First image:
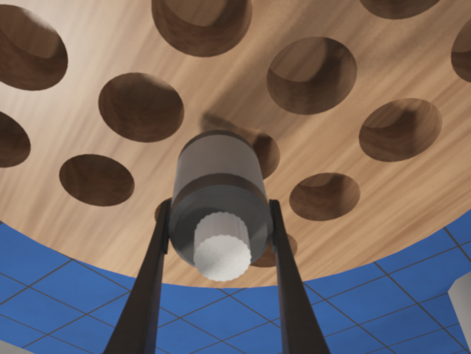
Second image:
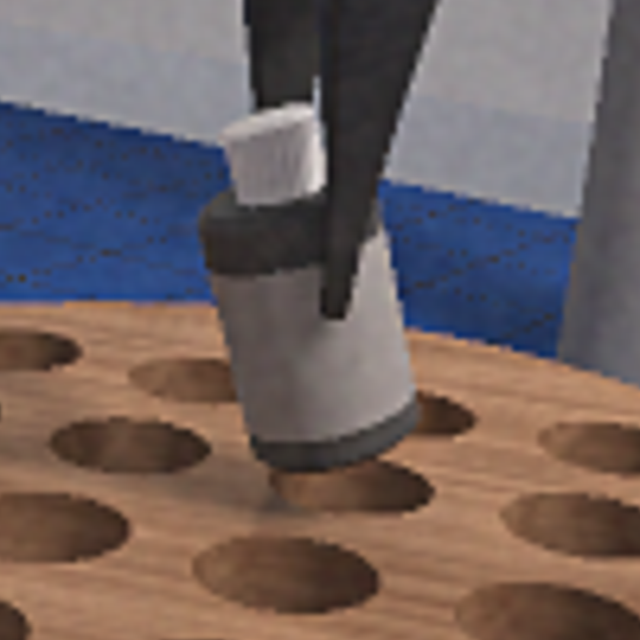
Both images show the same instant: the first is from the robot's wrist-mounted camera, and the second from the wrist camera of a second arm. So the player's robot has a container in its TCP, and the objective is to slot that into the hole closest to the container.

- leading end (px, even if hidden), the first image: (217, 165)
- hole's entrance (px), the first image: (241, 158)
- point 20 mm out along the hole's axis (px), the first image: (242, 191)
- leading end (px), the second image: (336, 440)
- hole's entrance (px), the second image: (350, 483)
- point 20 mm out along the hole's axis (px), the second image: (361, 386)
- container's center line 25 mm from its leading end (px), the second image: (309, 314)
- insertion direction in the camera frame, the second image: [-0.06, 0.87, 0.48]
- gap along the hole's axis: 13 mm
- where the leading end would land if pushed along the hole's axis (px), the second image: (330, 504)
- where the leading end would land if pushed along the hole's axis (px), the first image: (218, 144)

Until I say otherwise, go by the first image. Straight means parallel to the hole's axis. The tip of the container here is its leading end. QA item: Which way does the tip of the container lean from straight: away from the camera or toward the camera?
The tip leans 17° away from the camera.

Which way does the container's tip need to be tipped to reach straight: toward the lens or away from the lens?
Toward the lens, by 17°.

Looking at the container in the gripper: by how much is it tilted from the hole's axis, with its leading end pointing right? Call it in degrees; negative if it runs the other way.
-3

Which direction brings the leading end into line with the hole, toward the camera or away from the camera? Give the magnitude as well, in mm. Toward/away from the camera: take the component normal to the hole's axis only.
7 mm away

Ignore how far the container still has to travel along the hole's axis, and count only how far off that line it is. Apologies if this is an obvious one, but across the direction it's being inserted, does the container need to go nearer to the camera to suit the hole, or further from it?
further

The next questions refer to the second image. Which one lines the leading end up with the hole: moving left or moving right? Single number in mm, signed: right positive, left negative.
4
